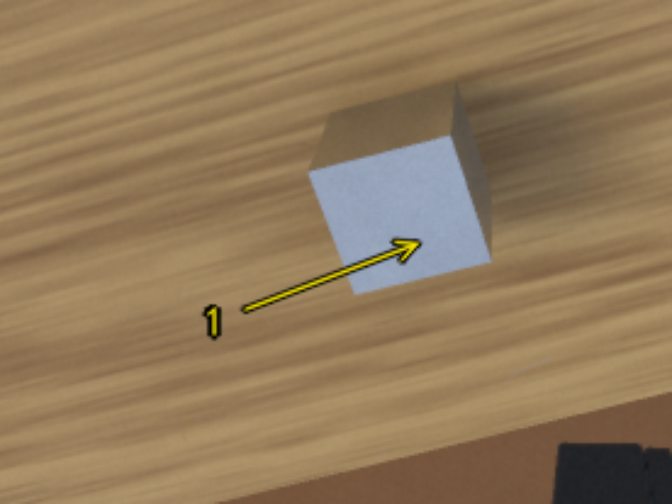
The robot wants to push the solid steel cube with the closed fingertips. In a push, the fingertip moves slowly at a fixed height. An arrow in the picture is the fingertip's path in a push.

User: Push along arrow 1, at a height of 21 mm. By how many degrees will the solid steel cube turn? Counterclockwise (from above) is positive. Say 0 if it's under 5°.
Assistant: 49
